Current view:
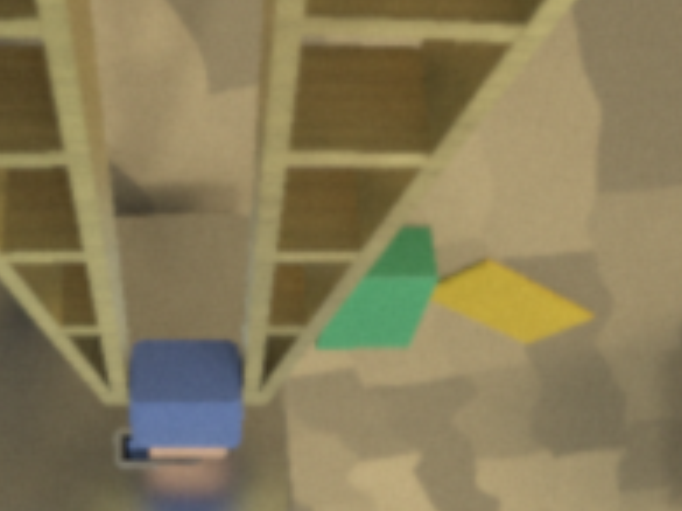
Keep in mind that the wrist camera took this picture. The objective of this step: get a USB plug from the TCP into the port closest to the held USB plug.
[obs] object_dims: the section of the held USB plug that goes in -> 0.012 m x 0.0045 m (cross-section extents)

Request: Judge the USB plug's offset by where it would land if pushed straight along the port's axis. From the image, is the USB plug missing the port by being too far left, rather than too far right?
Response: No
